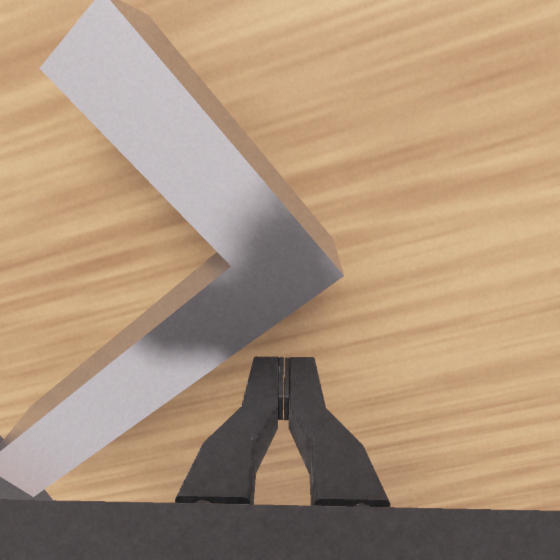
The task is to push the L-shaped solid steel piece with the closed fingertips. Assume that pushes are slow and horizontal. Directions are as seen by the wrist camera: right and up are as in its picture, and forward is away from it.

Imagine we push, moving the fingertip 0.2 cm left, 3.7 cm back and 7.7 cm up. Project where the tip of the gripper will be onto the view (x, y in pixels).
(279, 119)

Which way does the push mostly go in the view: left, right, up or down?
up

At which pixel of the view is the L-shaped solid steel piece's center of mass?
(161, 301)

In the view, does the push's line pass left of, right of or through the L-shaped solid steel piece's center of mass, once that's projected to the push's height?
Right of it

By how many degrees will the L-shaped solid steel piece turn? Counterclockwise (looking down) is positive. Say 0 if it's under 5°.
26
